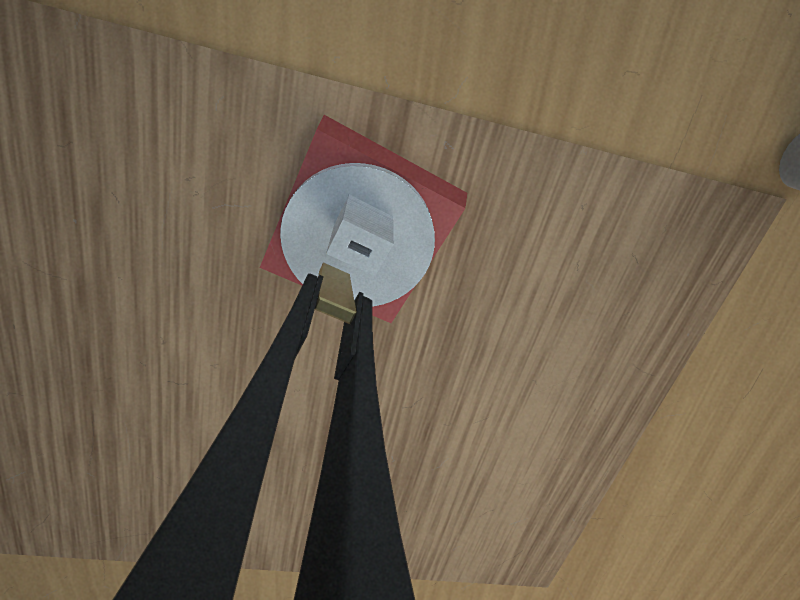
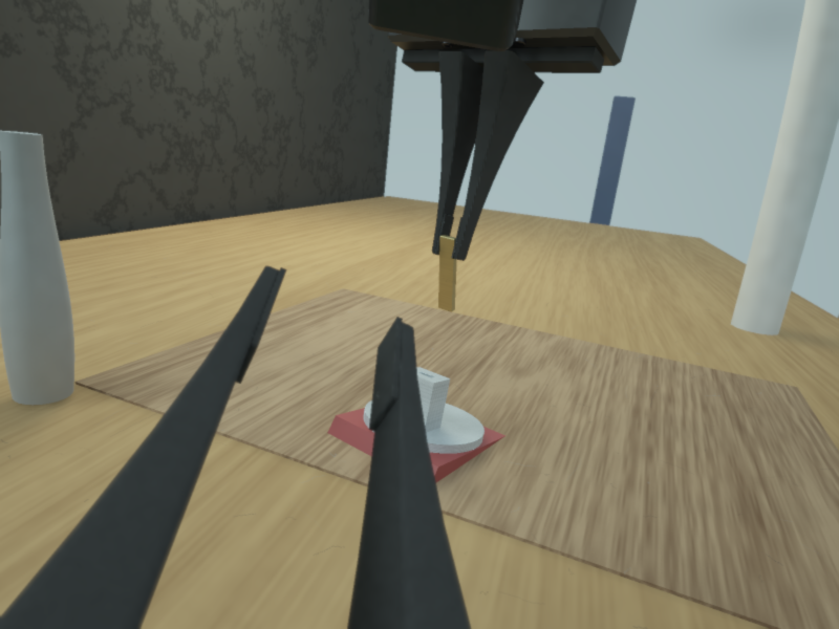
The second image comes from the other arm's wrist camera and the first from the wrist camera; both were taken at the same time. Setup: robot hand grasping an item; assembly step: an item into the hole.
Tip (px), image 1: (334, 272)
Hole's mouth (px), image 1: (359, 249)
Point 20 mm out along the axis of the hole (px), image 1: (356, 277)
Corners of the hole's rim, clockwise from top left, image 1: (351, 240), (372, 250), (368, 257), (347, 247)
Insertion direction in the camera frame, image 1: [-0.02, -0.54, 0.84]
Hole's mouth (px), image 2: (426, 374)
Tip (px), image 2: (446, 309)
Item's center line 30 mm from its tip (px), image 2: (448, 247)
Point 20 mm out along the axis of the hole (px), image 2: (434, 335)
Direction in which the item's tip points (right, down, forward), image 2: [-0.01, 0.90, 0.44]
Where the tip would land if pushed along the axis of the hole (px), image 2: (432, 382)
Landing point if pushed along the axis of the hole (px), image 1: (345, 220)

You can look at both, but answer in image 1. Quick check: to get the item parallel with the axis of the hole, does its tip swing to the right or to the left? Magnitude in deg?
Right, 4 deg

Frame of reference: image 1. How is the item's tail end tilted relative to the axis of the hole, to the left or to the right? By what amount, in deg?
Right, 4 deg

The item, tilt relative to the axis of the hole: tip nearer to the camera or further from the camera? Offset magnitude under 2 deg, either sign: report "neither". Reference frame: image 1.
Further

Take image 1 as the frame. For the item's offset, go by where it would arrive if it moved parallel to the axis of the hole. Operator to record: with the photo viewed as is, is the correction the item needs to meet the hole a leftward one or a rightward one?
Rightward

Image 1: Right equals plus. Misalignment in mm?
-6.2 mm

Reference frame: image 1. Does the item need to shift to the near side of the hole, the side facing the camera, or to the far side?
far

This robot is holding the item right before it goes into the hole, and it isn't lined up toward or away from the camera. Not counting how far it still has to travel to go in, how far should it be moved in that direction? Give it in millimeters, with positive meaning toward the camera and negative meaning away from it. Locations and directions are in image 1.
-9.3 mm

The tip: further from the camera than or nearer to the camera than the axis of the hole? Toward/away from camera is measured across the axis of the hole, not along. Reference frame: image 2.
Nearer

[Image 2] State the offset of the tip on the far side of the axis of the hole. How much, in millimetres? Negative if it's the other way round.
-10.7
